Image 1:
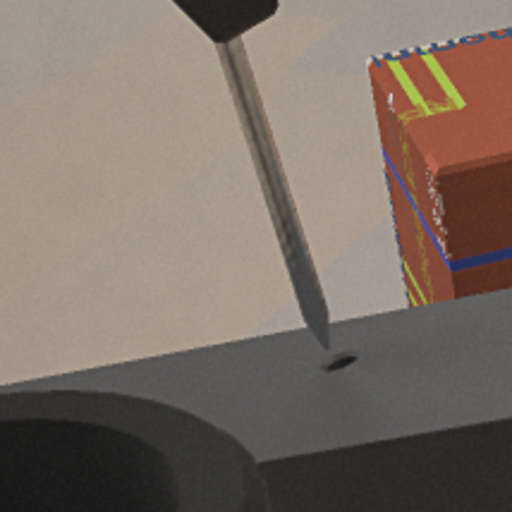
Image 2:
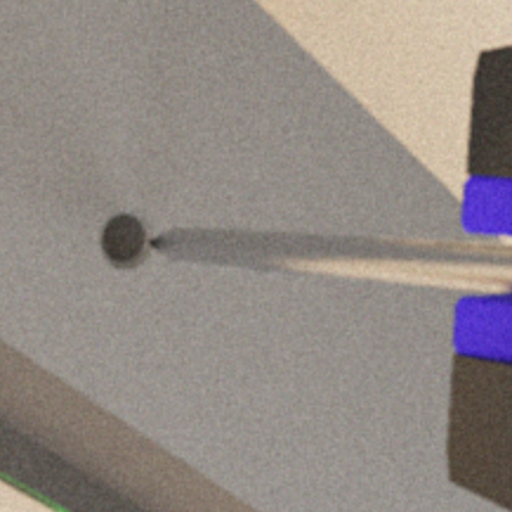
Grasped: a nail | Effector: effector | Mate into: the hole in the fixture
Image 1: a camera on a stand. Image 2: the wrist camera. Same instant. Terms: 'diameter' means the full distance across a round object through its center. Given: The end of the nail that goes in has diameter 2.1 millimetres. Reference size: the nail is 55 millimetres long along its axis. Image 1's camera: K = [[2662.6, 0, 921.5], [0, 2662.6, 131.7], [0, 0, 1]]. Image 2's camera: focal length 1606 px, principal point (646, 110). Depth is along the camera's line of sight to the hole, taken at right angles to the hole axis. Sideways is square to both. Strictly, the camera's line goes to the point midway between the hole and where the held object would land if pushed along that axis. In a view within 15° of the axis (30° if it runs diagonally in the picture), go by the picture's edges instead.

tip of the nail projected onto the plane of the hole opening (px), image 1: (332, 363)
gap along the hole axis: 1.3 mm
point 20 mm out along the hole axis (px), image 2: (371, 273)
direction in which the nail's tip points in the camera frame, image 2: [-0.73, 0.02, 0.69]
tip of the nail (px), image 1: (326, 349)
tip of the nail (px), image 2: (150, 242)
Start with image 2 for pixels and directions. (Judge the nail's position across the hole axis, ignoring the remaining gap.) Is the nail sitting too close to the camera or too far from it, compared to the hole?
Too far
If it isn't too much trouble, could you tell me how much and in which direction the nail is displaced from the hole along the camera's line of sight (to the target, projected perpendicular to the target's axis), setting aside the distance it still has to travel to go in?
0.6 mm away from the camera
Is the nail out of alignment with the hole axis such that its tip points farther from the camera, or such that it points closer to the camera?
farther
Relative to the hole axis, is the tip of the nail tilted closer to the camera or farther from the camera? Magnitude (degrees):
farther, 4 degrees
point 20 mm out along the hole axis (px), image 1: (249, 137)
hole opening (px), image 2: (127, 238)
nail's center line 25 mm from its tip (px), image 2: (448, 264)
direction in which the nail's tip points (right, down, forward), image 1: [0.20, 0.91, 0.37]
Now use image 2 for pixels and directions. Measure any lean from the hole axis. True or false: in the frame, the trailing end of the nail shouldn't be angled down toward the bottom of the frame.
False
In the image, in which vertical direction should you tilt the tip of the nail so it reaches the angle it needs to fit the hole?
Up
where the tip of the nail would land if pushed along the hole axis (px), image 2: (137, 240)
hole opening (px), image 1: (340, 360)
